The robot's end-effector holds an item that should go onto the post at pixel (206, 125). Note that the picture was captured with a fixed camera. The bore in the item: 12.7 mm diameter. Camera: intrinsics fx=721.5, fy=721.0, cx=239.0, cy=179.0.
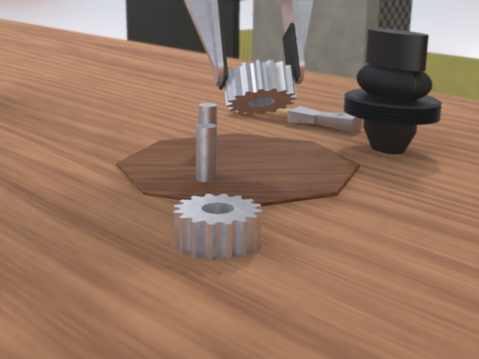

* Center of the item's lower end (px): (261, 102)
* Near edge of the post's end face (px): (205, 128)
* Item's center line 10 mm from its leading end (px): (259, 83)
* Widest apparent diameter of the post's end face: 20 px
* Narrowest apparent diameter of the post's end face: 5 px
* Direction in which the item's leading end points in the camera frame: [0.10, 0.96, -0.25]
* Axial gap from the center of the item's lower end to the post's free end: 10 mm
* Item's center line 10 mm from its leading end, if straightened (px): (262, 81)
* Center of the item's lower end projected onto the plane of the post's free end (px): (261, 122)
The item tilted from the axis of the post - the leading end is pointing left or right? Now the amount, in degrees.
Right, 6 degrees
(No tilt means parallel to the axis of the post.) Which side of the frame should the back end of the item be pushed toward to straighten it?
Right
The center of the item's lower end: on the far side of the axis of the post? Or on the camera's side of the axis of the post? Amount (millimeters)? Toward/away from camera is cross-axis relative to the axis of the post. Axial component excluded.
Far side, 8 mm
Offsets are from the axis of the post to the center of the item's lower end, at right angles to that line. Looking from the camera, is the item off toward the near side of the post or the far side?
Far side
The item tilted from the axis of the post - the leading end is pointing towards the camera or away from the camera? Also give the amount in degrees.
Towards, 33 degrees
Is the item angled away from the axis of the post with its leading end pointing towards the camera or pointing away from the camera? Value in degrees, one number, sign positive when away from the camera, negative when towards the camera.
-33
